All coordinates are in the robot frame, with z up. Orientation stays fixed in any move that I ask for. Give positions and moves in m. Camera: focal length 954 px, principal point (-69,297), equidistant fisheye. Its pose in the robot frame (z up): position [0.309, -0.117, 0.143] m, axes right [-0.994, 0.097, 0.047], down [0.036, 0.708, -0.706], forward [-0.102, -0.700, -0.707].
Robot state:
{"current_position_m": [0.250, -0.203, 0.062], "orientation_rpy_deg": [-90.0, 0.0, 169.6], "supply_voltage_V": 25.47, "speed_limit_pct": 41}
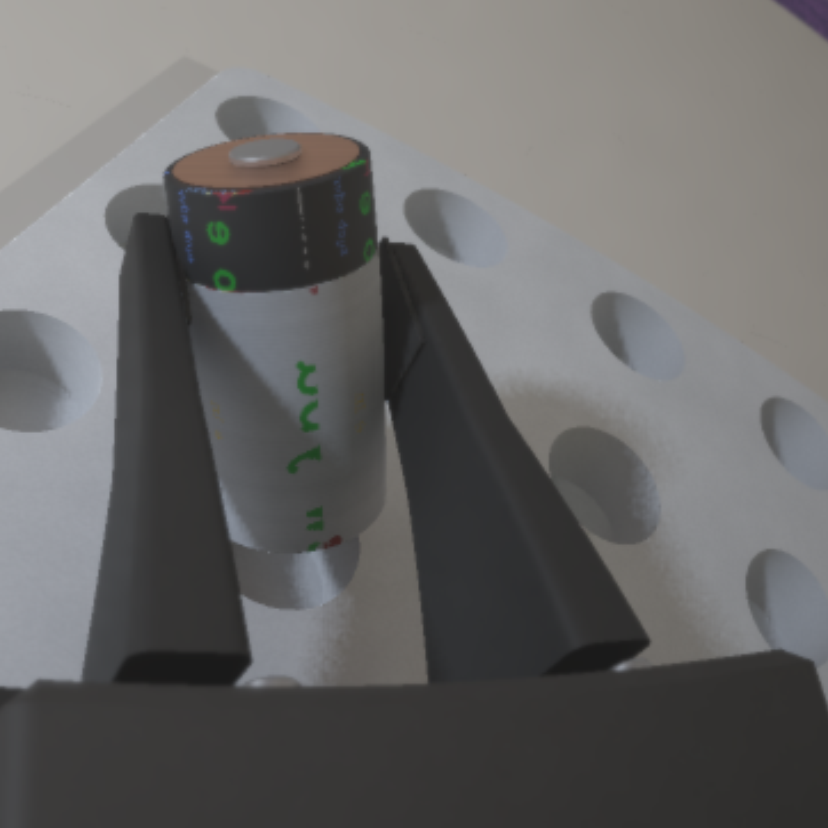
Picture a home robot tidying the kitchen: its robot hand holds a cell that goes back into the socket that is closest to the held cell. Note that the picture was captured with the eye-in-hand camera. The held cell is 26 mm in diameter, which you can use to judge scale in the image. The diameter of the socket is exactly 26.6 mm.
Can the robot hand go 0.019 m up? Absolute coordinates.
[0.250, -0.203, 0.081]

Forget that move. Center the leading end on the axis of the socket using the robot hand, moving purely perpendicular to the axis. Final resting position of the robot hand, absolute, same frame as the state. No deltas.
[0.249, -0.203, 0.062]
